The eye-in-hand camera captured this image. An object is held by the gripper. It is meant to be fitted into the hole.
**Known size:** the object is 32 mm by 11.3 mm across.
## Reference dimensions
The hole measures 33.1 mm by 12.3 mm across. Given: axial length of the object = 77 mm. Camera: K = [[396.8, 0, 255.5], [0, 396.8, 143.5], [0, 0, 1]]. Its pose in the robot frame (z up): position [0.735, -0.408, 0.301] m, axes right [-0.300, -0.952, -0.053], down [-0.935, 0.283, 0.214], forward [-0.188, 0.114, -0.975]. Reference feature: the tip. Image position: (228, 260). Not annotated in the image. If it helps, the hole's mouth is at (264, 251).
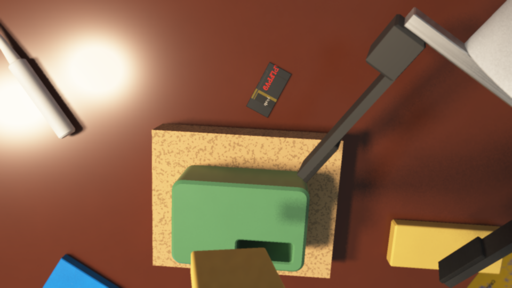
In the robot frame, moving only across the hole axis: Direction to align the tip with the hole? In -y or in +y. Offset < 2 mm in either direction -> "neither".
-y
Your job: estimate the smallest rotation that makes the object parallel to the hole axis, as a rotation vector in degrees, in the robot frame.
[-14, 3, 0]
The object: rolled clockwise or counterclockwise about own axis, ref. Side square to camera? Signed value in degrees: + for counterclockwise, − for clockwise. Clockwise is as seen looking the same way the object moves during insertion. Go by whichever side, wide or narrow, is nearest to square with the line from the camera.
-16.9
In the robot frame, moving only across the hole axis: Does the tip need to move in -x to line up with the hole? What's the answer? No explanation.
Yes
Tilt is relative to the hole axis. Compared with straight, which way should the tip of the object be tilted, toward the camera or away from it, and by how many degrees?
Toward the camera, 3.2°
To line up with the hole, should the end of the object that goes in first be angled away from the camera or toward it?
toward
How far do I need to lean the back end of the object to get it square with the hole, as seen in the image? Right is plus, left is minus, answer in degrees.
-14.5°
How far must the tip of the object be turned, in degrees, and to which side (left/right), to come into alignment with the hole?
14.5 degrees, right
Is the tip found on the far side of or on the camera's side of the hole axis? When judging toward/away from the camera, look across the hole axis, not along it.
Camera's side
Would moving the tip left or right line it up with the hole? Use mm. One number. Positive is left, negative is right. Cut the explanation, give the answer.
-17
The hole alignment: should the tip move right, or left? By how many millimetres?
Right, 17 mm
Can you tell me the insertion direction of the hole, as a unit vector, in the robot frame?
[0.00, 0.00, -1.00]
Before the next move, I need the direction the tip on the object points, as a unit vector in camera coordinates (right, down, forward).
[-0.20, -0.19, 0.96]
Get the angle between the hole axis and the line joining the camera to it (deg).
27.6°
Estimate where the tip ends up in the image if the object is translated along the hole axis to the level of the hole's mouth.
(240, 208)
